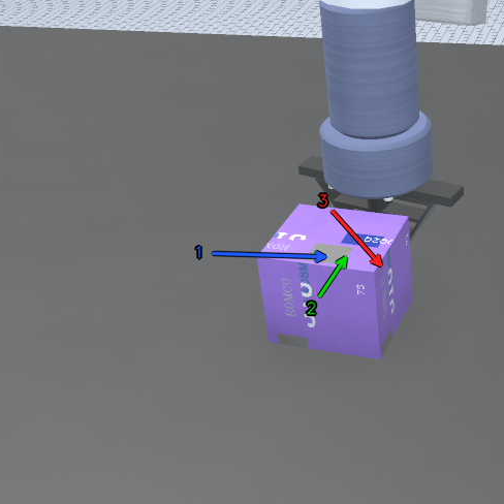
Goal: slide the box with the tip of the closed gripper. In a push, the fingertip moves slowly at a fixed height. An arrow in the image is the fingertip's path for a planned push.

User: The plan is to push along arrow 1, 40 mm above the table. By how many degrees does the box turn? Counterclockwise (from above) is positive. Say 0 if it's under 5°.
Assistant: 0
